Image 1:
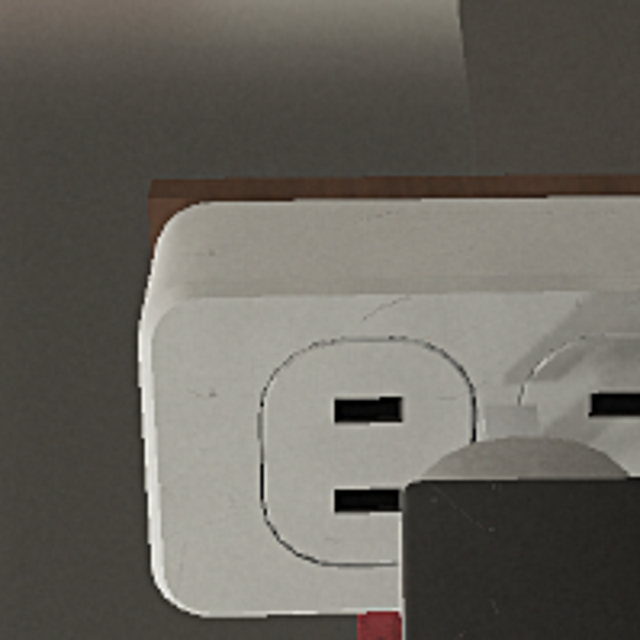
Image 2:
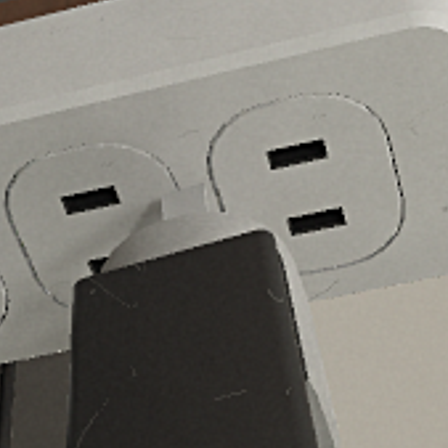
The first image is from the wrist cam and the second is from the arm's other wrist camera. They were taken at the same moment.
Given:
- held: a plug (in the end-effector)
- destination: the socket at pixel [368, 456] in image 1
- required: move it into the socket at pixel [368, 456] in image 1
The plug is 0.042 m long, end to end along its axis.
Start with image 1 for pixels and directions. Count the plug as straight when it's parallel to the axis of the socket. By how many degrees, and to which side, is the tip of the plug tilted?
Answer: 4.1° to the right

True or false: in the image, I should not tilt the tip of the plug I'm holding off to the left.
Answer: False

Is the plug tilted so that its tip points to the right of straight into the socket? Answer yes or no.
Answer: yes

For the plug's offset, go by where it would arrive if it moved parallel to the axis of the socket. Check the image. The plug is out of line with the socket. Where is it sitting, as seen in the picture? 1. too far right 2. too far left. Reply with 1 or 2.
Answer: 1
